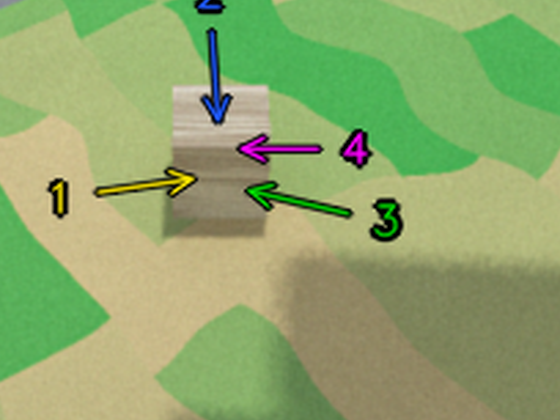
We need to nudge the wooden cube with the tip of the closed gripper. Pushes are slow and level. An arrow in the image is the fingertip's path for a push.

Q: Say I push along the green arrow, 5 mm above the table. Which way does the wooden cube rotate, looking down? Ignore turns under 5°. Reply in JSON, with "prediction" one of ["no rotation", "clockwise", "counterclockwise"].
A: {"prediction": "clockwise"}
